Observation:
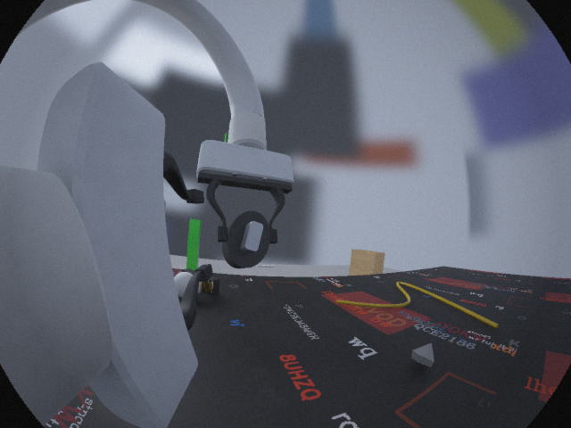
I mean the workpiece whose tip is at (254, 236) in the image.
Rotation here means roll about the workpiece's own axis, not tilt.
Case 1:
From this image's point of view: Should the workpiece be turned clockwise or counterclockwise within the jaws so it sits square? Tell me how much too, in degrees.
17 deg counterclockwise
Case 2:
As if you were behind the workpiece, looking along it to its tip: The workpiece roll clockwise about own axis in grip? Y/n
No
